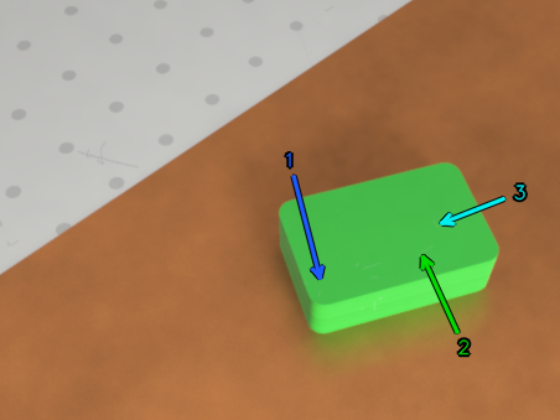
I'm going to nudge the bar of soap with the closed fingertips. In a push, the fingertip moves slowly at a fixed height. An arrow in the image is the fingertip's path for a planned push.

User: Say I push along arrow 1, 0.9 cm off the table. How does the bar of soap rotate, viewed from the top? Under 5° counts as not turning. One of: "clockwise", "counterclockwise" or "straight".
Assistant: counterclockwise
